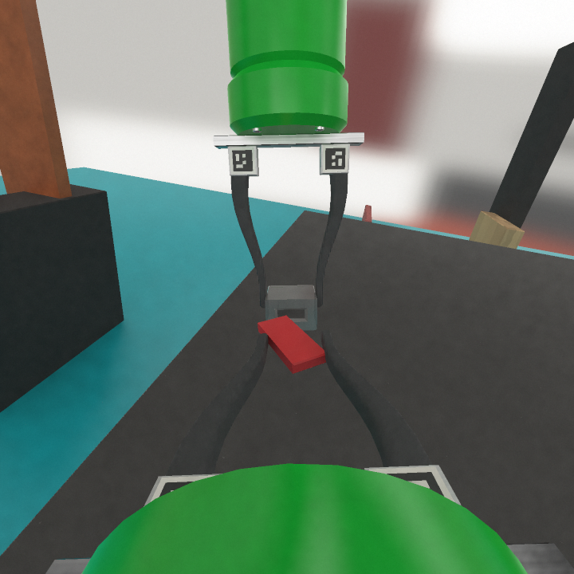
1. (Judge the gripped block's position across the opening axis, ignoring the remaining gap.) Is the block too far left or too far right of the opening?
left

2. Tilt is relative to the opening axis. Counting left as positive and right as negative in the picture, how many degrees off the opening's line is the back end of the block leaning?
-26°

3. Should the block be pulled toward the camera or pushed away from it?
pushed

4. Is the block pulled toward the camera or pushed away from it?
pulled

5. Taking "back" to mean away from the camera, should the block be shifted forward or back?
back
